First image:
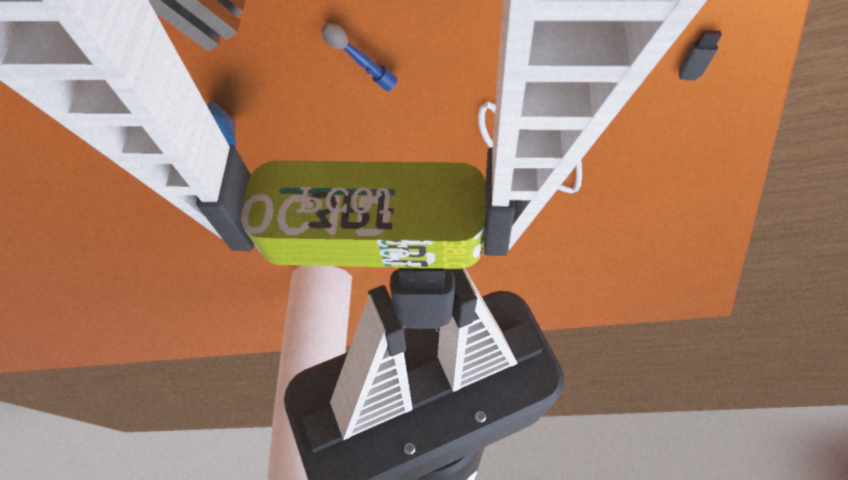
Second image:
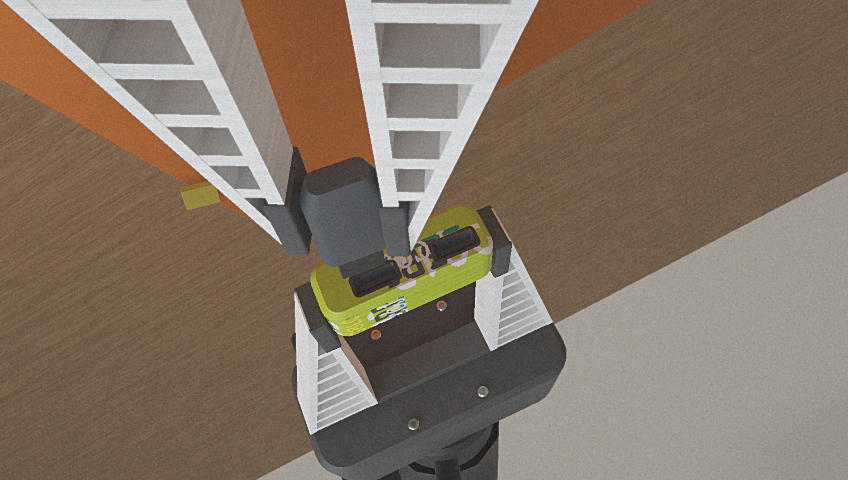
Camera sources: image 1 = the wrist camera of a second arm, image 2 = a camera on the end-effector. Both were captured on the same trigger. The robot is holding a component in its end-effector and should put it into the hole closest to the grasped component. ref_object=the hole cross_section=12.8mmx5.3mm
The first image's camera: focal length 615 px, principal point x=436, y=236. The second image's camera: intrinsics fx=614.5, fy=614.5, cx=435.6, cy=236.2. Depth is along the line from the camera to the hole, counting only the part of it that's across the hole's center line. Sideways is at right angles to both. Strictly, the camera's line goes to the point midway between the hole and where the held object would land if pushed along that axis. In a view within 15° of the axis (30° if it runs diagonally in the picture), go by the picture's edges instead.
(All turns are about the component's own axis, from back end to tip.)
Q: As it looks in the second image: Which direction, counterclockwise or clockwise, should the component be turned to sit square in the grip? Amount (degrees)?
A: 24 degrees clockwise
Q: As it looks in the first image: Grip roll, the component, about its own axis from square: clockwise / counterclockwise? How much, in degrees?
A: 24 degrees clockwise
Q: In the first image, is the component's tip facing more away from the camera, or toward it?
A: toward
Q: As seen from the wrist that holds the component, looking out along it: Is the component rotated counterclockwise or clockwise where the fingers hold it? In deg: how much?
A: 24 degrees counterclockwise
